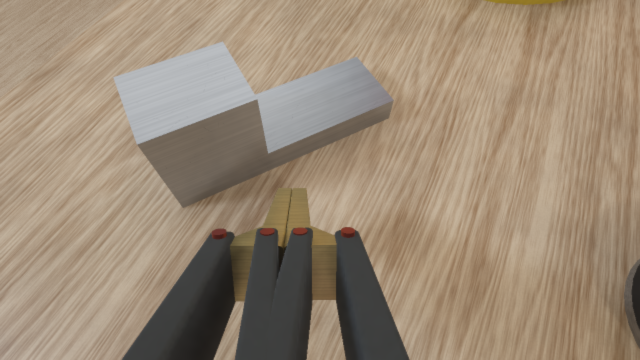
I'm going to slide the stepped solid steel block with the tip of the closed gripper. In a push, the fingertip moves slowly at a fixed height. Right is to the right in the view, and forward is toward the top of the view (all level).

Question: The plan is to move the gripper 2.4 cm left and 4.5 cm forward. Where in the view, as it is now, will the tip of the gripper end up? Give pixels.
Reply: [250, 129]

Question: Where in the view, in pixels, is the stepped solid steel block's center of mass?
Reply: [241, 122]

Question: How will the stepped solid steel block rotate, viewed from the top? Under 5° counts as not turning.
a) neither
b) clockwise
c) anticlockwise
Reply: a

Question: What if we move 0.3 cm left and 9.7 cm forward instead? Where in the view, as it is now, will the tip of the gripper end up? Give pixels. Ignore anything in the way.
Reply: [293, 59]

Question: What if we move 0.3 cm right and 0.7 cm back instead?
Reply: [298, 223]

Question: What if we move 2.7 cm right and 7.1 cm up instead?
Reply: [376, 99]

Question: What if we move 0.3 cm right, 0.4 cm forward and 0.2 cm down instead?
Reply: [299, 204]
